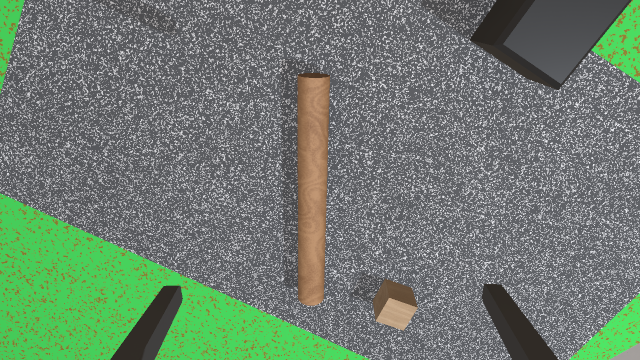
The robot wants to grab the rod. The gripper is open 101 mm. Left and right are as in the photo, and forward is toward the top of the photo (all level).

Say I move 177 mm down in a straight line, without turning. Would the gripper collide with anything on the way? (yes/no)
yes
